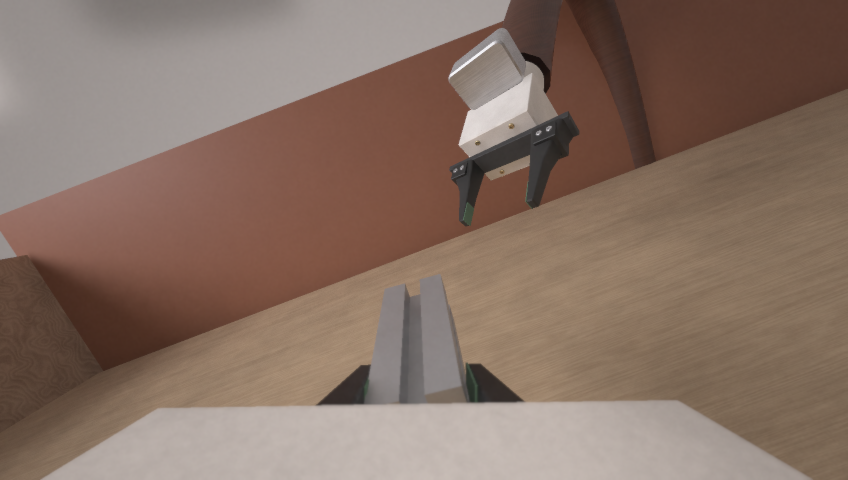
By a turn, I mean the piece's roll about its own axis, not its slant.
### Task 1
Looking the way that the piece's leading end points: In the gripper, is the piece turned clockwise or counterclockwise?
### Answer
counterclockwise
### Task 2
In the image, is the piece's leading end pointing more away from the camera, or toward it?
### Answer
away
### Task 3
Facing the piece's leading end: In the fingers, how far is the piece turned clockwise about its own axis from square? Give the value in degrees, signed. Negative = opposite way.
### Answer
16
